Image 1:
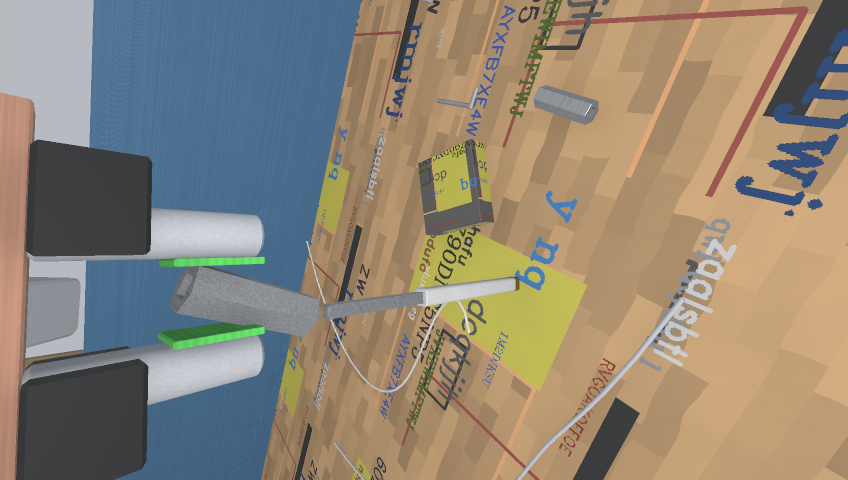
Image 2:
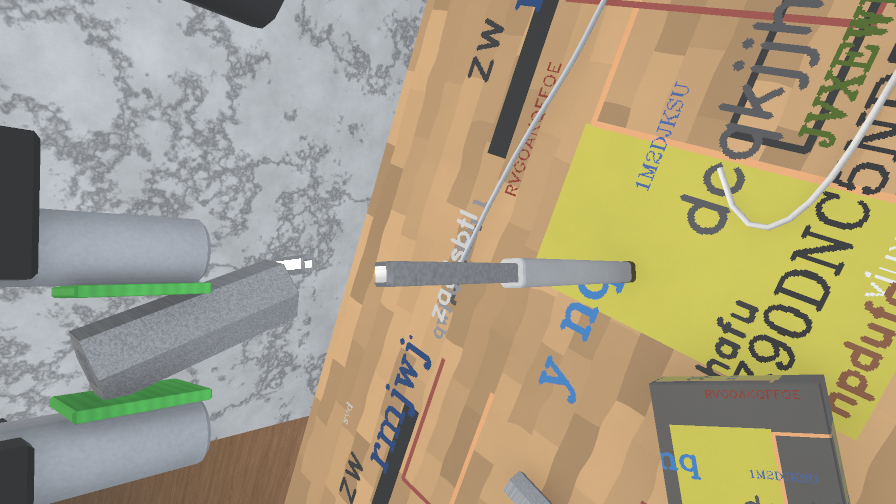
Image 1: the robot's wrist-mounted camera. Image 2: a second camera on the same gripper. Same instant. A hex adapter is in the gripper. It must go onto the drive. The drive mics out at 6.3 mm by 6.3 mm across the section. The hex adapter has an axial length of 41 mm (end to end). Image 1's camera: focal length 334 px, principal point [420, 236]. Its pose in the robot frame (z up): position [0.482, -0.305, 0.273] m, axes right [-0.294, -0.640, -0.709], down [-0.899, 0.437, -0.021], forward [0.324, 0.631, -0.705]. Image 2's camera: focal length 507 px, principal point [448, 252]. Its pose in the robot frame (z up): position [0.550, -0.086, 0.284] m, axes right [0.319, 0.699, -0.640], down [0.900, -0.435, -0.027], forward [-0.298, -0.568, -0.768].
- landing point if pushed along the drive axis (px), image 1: [346, 309]
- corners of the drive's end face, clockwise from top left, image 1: [322, 305], [328, 306], [328, 318], [322, 317]
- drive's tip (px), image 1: [325, 311]
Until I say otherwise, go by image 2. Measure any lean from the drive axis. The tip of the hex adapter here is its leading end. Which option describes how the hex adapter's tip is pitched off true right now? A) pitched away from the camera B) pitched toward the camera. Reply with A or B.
B
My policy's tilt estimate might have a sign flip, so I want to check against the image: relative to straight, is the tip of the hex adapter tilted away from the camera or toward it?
The tip is tilted toward the camera.
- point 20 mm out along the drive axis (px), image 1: [279, 318]
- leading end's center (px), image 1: [307, 315]
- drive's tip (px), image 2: [380, 274]
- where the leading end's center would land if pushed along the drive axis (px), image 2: [337, 285]
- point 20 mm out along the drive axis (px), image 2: [312, 274]
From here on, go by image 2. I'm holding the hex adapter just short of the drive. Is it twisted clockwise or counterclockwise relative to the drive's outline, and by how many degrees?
Clockwise, 10 degrees.
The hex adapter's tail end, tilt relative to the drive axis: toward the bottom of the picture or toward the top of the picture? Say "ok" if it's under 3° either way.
down
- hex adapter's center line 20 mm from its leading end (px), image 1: [256, 303]
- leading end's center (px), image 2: [282, 287]
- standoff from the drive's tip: 16.5 mm
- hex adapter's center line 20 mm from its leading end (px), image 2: [200, 321]
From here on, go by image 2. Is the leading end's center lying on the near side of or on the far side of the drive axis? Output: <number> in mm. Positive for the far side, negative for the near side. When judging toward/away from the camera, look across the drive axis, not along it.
17.0
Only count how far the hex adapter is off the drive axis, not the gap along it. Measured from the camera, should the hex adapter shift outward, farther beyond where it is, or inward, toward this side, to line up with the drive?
Inward
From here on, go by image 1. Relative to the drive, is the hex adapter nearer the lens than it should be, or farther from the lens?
Nearer
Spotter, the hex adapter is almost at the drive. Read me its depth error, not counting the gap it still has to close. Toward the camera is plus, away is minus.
+17.2 mm
